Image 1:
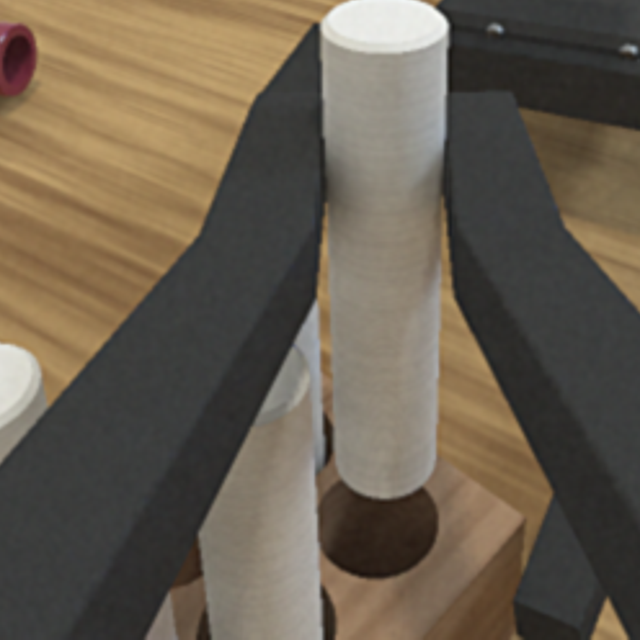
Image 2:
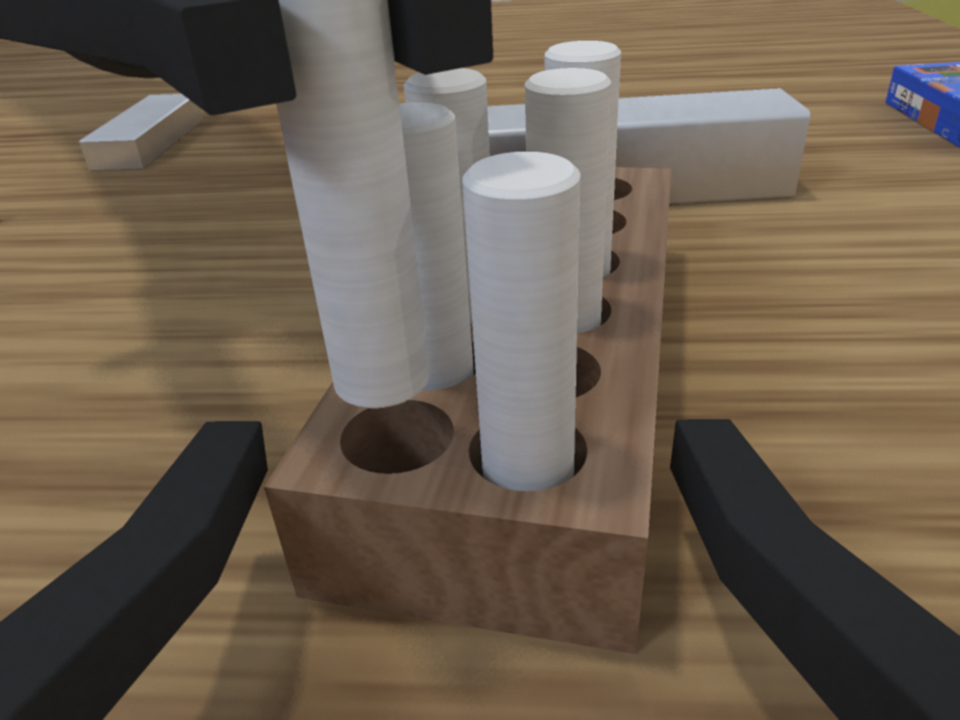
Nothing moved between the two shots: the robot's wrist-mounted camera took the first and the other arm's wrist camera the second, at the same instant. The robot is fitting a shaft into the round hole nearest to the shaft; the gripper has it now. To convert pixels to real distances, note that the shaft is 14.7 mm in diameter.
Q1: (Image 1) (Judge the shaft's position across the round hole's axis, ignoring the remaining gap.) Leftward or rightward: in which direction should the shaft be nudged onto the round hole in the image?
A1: Leftward

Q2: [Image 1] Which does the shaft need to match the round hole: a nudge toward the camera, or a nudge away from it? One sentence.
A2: It needs a nudge toward the camera.

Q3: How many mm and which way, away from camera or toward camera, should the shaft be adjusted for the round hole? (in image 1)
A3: 1 mm toward the camera.
